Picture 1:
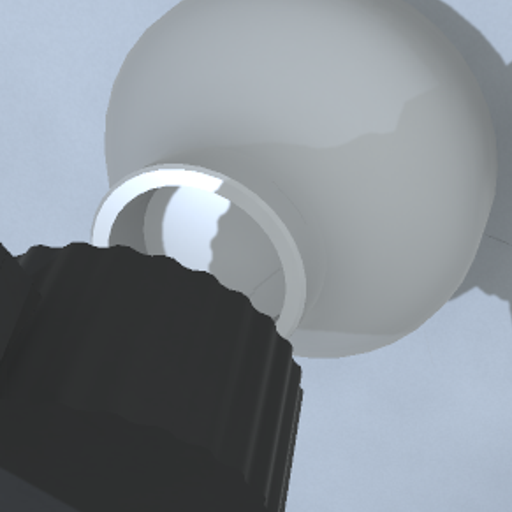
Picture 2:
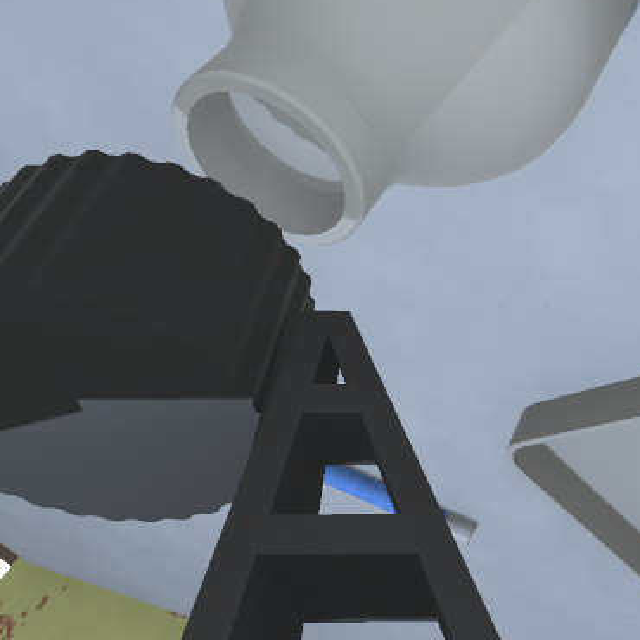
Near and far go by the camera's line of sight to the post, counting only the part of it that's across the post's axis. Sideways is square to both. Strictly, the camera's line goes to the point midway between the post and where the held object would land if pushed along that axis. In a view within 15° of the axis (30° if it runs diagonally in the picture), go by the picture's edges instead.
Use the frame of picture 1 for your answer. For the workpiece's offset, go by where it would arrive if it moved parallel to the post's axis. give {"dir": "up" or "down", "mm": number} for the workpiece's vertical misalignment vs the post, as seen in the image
{"dir": "down", "mm": 4}
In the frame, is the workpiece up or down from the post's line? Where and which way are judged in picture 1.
It's down from the line in the frame.
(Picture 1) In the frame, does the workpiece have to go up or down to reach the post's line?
It has to go up in the frame.
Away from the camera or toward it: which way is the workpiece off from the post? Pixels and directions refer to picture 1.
toward
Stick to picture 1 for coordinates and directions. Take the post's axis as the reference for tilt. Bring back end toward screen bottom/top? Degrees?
Toward screen top, 19°
